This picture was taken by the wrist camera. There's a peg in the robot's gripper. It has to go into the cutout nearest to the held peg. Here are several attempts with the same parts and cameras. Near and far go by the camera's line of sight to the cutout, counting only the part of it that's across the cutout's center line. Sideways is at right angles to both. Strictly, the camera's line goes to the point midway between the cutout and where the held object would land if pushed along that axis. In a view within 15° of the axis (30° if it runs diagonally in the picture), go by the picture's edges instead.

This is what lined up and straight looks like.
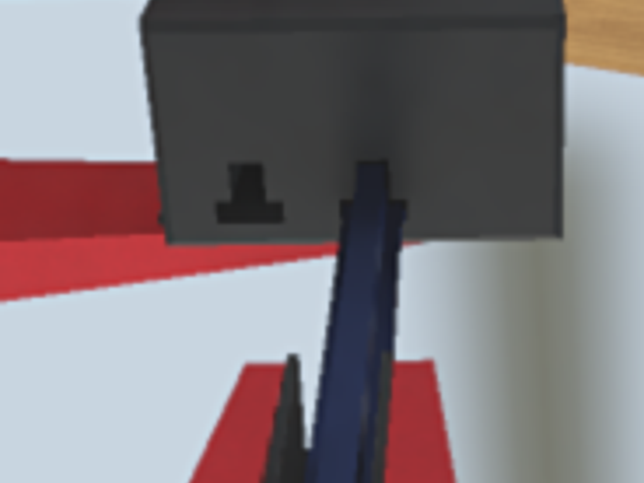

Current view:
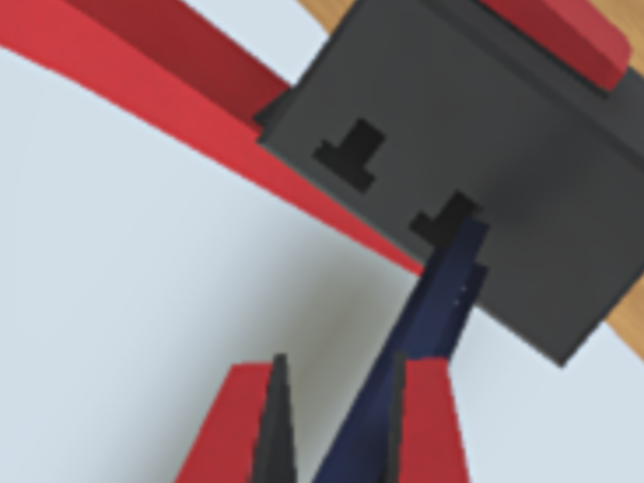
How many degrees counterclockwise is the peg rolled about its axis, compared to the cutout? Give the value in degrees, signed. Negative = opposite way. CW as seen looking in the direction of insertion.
14
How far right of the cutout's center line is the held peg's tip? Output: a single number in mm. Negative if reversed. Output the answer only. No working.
2.9
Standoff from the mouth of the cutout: 5.4 mm

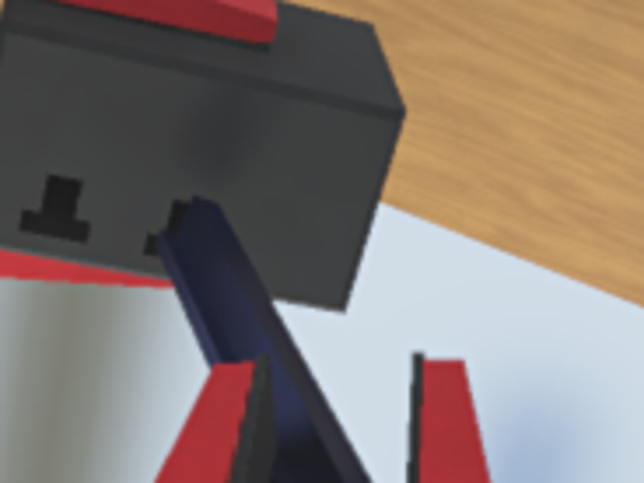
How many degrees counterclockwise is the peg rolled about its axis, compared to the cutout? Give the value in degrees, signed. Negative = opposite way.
-10
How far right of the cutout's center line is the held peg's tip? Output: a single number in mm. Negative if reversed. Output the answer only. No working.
1.3
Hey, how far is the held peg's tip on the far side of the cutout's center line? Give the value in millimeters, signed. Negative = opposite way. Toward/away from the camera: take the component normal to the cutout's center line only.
-4.1
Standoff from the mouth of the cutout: 6.9 mm

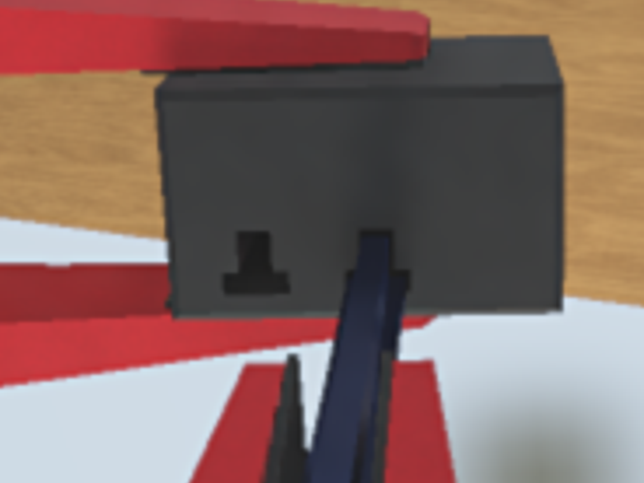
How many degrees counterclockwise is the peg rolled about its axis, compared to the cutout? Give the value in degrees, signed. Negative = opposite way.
0
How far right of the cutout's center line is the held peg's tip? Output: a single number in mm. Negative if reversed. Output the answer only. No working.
-0.1
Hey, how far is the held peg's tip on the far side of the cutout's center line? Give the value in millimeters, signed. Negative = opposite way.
0.4
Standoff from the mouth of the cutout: 0.2 mm

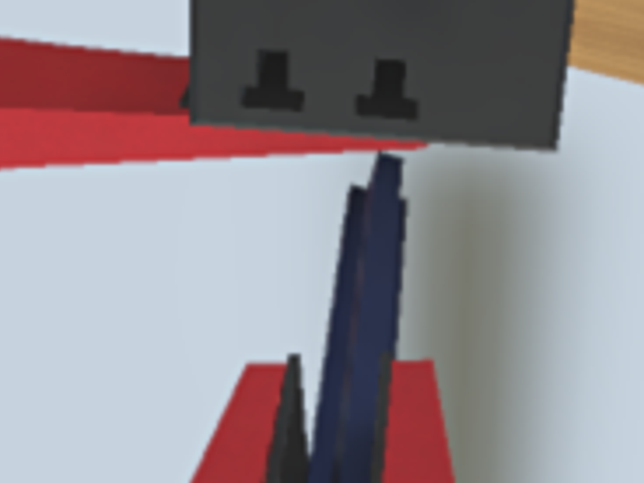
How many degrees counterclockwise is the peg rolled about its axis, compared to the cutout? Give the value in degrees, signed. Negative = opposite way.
-12
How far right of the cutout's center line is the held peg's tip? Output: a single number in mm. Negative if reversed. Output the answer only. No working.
0.4
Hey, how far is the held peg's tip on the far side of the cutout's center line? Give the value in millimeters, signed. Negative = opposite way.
3.7
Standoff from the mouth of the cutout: 19.2 mm

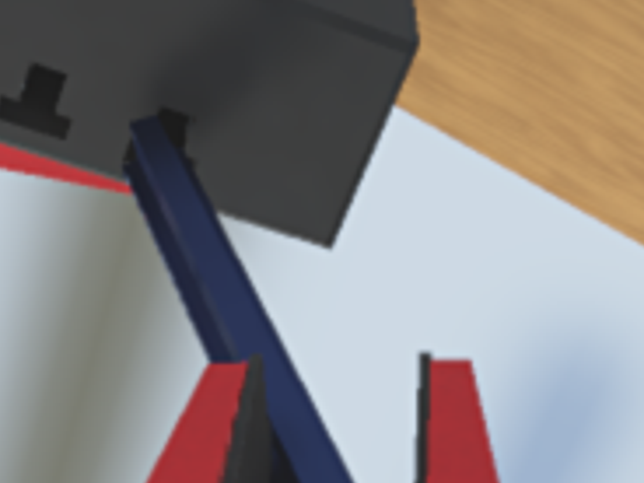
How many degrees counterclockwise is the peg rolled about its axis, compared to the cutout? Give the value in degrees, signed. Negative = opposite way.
29
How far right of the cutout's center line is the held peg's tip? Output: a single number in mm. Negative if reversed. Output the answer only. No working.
-2.0
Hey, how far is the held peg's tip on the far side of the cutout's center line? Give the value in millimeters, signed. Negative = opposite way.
-0.7
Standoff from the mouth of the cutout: 2.9 mm

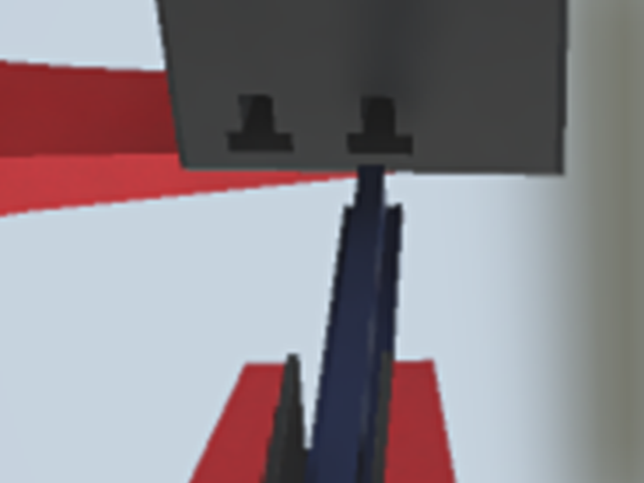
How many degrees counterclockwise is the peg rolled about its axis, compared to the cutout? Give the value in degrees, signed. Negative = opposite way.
0
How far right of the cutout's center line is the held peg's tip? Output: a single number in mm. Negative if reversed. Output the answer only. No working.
0.8
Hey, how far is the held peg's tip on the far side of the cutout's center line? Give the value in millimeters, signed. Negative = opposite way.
4.0
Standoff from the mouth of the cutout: 8.4 mm

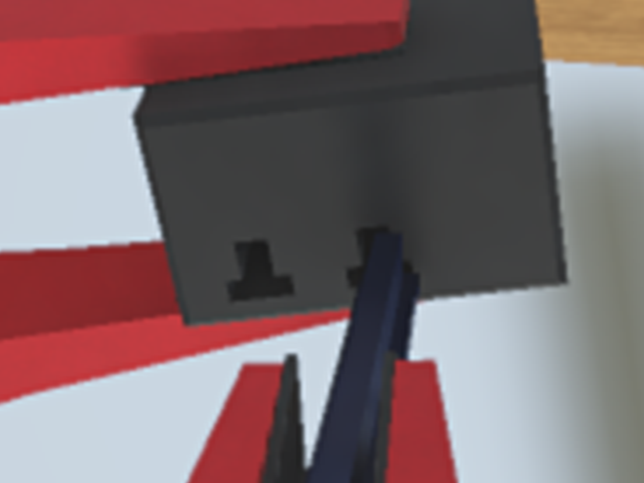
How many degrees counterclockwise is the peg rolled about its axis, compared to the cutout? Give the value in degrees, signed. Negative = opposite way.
-6
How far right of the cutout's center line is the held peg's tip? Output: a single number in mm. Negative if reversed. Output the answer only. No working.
1.6
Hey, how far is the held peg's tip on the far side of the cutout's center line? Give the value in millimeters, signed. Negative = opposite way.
0.0
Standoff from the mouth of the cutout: 0.8 mm
